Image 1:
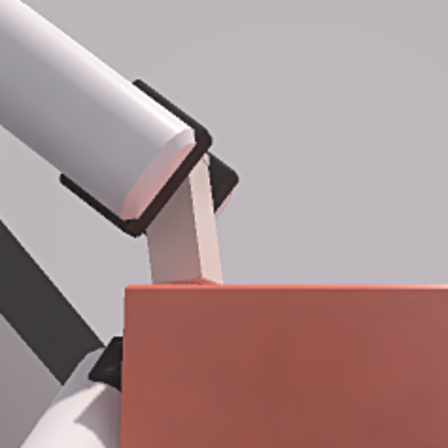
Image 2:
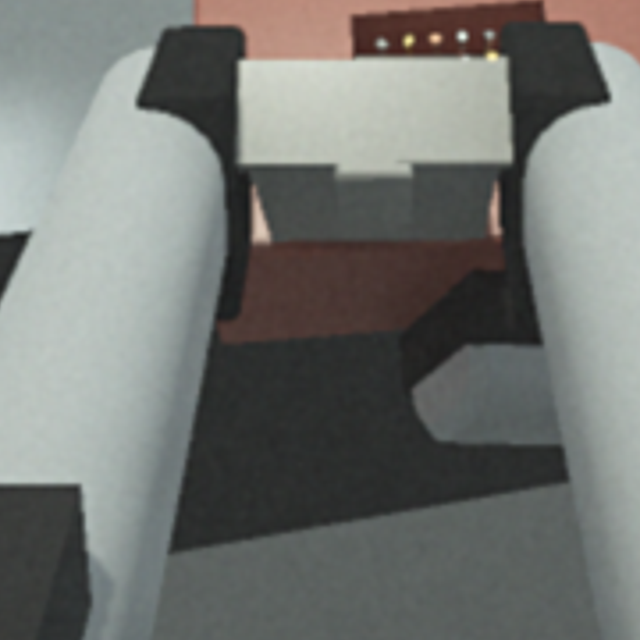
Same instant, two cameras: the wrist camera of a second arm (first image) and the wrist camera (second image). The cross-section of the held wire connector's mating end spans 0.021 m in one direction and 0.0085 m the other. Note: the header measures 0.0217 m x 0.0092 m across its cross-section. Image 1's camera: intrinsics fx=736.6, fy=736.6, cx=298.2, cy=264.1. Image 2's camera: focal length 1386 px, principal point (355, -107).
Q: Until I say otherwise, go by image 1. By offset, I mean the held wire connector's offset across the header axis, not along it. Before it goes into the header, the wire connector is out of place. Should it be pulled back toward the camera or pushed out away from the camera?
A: Pulled back
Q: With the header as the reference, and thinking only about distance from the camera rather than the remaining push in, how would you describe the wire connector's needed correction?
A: Closer to the camera
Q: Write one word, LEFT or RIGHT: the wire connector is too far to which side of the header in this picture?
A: LEFT
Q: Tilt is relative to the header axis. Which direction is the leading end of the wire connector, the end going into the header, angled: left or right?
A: right
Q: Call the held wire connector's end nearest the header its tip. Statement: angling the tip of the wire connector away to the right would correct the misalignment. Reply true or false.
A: false
